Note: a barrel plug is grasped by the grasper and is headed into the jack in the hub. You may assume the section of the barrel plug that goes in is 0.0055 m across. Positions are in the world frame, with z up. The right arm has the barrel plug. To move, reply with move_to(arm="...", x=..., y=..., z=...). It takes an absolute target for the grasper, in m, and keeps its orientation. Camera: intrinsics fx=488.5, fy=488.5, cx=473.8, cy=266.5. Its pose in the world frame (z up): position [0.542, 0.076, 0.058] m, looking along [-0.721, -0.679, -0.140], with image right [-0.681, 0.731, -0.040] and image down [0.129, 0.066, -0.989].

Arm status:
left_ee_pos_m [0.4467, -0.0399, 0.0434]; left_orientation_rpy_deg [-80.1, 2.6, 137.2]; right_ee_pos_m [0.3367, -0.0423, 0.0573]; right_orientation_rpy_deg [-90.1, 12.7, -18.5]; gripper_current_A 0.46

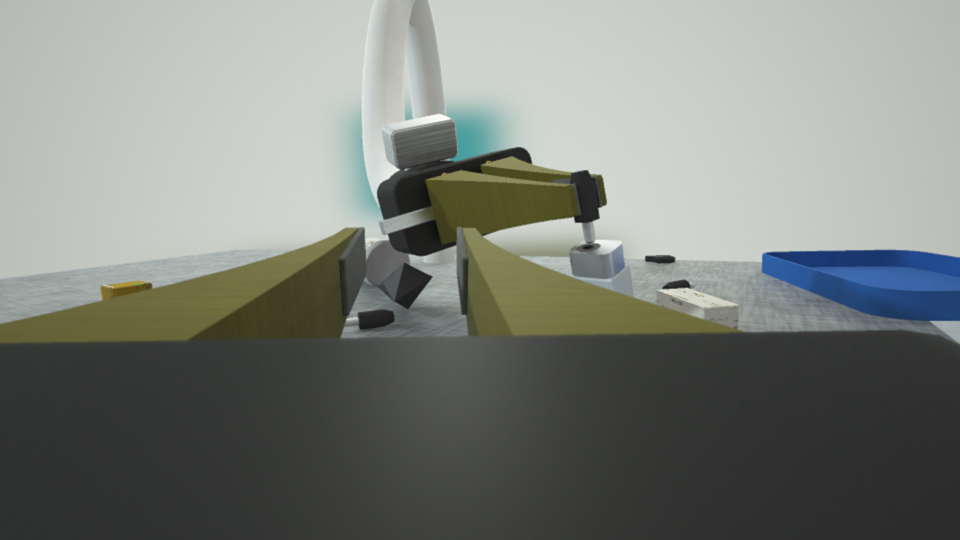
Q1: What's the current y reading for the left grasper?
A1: -0.0399
